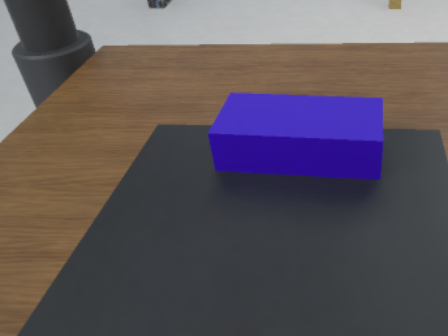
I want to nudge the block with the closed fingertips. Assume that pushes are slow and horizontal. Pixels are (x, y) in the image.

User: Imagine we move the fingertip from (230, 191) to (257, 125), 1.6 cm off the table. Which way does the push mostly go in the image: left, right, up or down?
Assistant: up

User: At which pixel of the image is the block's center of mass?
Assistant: (301, 133)

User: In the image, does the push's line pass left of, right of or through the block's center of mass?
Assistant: Left of it

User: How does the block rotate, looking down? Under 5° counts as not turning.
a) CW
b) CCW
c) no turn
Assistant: a
